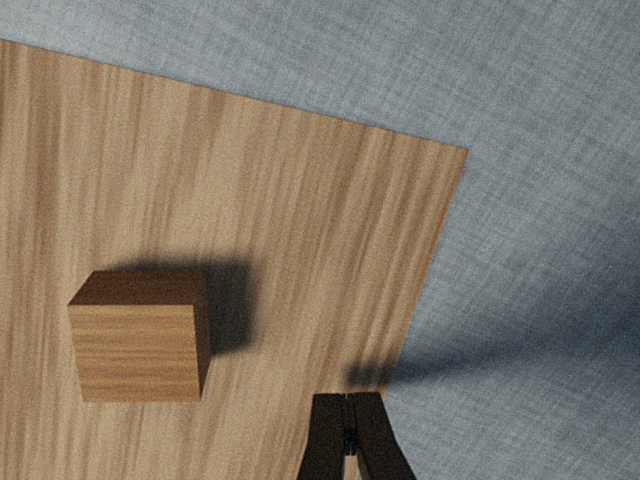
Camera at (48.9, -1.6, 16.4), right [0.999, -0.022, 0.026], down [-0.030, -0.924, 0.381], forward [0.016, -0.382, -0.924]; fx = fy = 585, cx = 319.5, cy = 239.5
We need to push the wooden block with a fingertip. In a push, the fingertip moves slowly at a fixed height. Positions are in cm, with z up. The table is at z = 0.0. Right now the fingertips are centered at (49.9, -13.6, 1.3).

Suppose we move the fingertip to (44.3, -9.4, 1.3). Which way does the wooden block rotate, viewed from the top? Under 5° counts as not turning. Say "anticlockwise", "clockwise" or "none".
anticlockwise

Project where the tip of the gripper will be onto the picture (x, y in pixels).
(153, 291)

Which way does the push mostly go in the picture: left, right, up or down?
left

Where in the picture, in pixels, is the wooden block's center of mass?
(145, 334)

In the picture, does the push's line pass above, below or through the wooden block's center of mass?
Above it

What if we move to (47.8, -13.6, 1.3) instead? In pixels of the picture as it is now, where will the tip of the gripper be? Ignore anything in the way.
(282, 408)

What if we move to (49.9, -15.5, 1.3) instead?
(346, 453)

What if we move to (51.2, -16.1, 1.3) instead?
(385, 464)

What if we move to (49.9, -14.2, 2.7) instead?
(349, 451)

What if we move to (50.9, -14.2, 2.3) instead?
(383, 442)
